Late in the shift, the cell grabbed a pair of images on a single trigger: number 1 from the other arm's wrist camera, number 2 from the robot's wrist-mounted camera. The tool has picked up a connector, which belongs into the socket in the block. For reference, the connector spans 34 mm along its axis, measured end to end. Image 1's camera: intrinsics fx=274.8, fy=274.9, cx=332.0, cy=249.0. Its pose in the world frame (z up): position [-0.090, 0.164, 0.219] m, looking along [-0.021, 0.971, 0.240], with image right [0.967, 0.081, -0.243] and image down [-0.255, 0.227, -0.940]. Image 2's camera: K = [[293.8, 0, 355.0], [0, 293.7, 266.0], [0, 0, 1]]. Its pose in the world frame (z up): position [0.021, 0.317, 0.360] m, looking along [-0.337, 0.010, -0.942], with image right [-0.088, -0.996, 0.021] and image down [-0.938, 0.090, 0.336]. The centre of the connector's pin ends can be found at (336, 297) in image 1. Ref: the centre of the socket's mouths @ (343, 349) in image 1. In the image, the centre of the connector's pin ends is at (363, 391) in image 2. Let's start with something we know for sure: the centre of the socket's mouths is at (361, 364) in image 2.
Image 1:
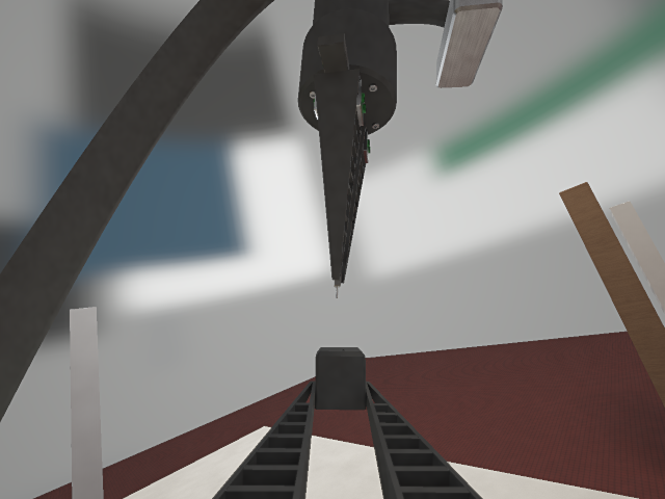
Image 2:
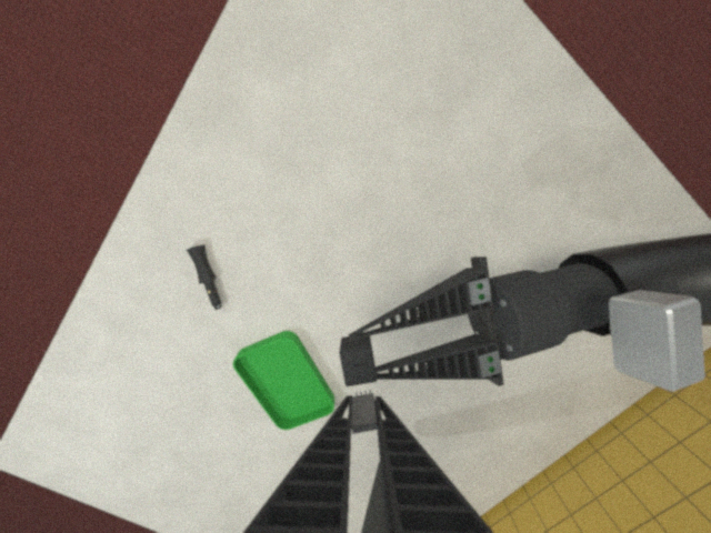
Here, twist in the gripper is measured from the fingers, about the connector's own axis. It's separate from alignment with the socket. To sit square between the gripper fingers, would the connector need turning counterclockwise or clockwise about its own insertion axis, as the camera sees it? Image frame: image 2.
Clockwise
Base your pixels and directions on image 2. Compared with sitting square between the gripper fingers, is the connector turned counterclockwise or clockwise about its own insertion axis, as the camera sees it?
Counterclockwise
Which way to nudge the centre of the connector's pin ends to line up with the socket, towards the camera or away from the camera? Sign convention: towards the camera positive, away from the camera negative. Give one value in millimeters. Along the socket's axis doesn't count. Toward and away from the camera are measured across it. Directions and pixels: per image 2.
+3.5
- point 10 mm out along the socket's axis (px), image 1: (343, 330)
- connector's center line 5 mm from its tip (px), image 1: (337, 289)
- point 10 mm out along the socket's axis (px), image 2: (361, 371)
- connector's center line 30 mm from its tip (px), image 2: (364, 423)
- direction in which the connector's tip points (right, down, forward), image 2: [0.01, -0.04, 1.00]
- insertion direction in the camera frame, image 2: [0.00, -0.09, 1.00]
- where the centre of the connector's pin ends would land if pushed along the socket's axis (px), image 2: (362, 369)
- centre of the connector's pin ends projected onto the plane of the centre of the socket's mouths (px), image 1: (336, 349)
